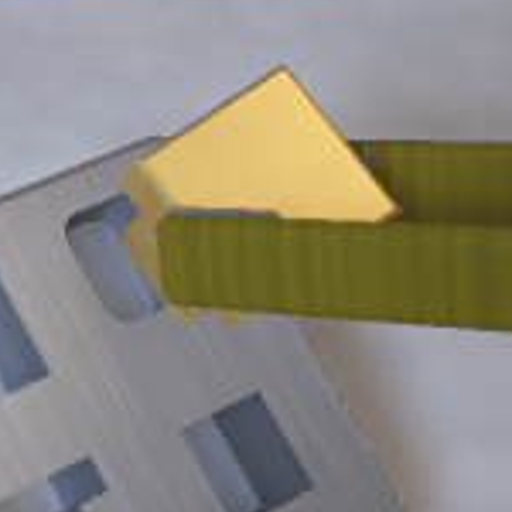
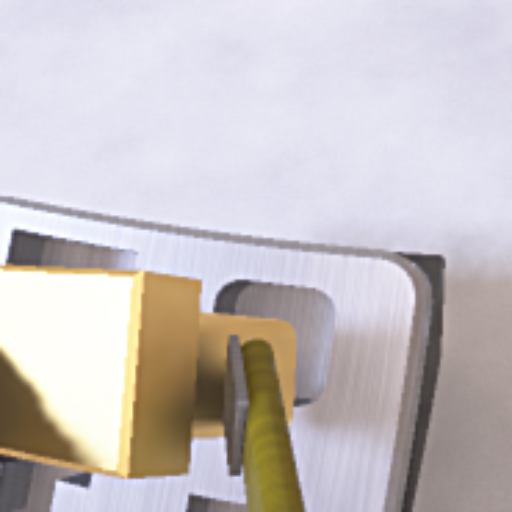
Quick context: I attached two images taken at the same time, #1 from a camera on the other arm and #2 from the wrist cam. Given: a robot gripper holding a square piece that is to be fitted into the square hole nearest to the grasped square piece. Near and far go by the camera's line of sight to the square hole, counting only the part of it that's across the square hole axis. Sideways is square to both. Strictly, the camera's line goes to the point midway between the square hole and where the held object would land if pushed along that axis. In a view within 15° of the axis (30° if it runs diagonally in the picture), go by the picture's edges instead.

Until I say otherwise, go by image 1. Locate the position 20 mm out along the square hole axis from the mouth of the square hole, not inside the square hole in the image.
(190, 214)

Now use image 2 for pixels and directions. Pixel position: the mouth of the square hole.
(269, 342)

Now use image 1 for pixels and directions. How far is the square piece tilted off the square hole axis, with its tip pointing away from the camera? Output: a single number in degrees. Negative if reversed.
20

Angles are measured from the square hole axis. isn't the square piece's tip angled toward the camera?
no

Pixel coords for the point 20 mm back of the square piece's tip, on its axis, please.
(222, 225)

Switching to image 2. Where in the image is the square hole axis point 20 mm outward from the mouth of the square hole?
(242, 345)

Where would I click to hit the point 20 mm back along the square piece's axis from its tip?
(170, 373)

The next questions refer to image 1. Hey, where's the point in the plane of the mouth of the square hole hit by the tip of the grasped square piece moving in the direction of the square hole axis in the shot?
(147, 280)

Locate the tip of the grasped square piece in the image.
(192, 251)

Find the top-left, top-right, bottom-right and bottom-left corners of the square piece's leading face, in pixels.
(117, 236), (202, 180), (267, 266), (181, 324)

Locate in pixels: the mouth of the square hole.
(132, 254)

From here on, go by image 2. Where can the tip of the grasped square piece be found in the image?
(245, 375)

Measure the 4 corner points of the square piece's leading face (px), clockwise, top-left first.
(202, 321), (295, 323), (291, 431), (196, 423)

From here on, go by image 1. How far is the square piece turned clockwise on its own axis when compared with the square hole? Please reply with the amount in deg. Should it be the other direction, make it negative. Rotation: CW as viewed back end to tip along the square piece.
-7

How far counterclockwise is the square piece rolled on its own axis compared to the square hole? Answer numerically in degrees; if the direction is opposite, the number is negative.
7

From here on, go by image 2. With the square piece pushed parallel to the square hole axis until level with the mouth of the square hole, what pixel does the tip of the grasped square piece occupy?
(265, 370)
